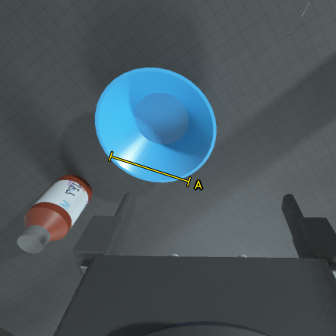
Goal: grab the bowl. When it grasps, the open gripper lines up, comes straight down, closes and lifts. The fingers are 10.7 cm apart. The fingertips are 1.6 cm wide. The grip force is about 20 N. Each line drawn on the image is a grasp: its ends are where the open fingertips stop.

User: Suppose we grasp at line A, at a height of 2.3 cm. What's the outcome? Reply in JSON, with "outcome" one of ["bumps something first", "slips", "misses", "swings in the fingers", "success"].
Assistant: {"outcome": "slips"}
